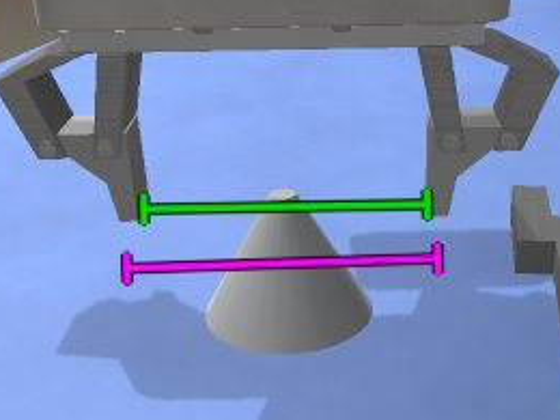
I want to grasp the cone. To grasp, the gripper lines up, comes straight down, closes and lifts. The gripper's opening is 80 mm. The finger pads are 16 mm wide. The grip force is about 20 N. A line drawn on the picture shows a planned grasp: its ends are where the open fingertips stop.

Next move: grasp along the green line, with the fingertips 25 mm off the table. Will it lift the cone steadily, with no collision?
No
